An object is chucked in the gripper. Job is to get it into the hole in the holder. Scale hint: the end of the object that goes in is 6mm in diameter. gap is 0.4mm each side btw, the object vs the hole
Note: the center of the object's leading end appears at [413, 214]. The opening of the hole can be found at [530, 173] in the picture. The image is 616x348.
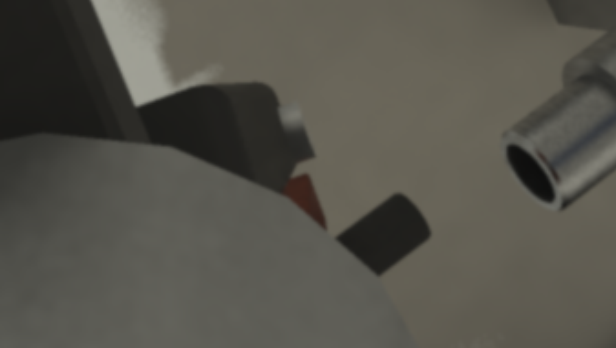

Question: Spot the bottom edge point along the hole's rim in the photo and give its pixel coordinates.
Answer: [550, 199]
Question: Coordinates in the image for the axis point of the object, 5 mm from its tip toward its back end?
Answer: [376, 242]
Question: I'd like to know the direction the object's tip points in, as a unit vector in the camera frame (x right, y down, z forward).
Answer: [0.80, -0.58, 0.17]
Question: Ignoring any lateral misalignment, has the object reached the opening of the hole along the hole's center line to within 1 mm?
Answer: No
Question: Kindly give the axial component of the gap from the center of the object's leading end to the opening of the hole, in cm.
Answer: 1.14
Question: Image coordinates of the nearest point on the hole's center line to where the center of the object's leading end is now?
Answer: [445, 237]
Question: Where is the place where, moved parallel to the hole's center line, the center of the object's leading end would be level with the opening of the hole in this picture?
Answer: [496, 153]
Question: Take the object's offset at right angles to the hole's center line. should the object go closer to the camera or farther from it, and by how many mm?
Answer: closer to the camera, 4.3 mm
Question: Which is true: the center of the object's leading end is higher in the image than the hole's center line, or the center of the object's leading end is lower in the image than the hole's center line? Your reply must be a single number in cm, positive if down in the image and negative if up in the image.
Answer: -0.38
